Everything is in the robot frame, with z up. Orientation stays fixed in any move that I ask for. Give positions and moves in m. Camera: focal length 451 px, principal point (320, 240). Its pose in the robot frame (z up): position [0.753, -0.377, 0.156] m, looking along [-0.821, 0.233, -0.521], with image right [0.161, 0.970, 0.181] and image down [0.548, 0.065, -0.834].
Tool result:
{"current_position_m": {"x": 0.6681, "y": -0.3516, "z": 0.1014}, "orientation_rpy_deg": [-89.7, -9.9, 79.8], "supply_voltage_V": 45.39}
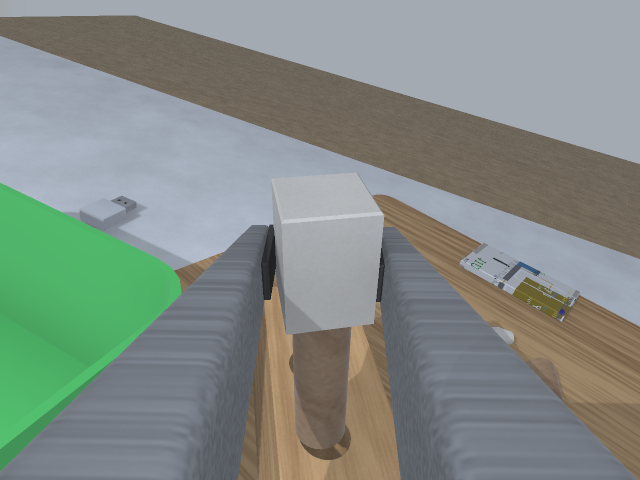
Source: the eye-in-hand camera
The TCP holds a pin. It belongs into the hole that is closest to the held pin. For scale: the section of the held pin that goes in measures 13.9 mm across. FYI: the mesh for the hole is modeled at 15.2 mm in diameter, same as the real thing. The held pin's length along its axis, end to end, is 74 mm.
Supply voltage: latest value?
45.39 V

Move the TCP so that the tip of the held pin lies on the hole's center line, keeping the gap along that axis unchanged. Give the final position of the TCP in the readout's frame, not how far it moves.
{"x": 0.6680, "y": -0.3498, "z": 0.1014}

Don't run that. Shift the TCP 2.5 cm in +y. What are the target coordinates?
{"x": 0.6681, "y": -0.3266, "z": 0.1014}
